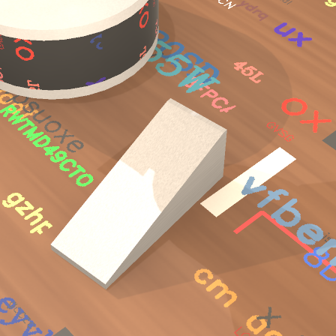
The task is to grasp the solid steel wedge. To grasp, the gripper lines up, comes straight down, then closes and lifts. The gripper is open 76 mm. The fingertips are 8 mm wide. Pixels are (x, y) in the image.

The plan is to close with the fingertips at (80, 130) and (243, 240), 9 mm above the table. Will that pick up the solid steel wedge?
Yes.
